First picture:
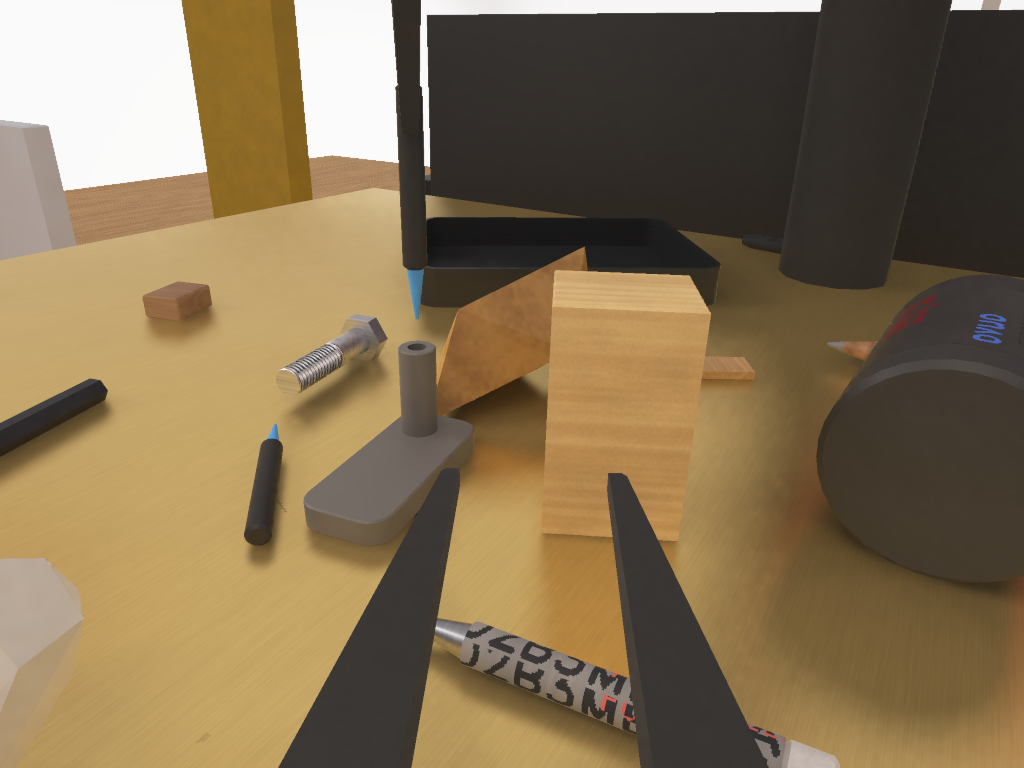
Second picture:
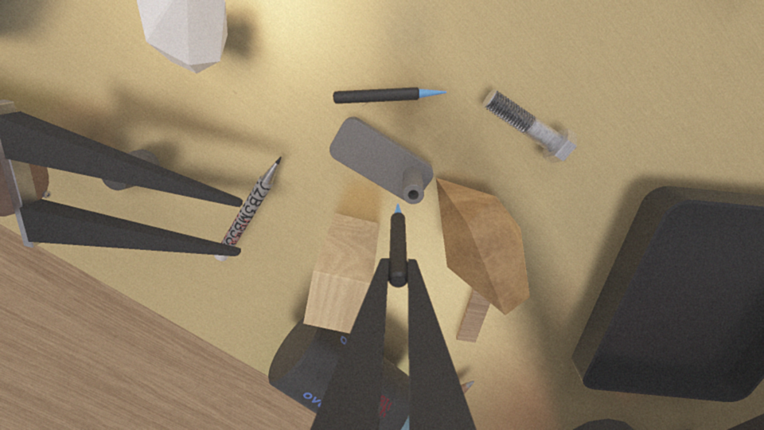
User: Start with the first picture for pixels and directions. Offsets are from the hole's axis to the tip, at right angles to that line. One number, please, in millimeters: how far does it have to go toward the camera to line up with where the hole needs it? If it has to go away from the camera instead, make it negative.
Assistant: -8.5 mm
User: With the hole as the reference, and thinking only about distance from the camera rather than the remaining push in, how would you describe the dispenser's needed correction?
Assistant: Further from the camera
